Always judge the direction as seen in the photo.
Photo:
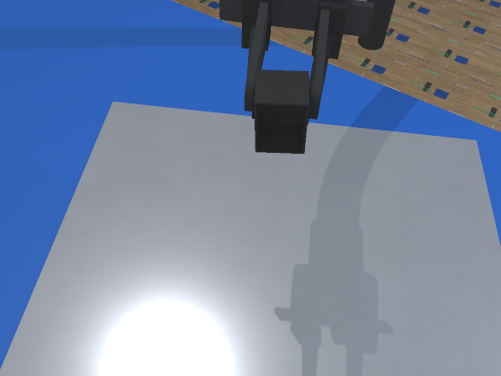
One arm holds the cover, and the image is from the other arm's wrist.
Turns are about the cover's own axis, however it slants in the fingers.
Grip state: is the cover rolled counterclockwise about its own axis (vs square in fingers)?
Yes
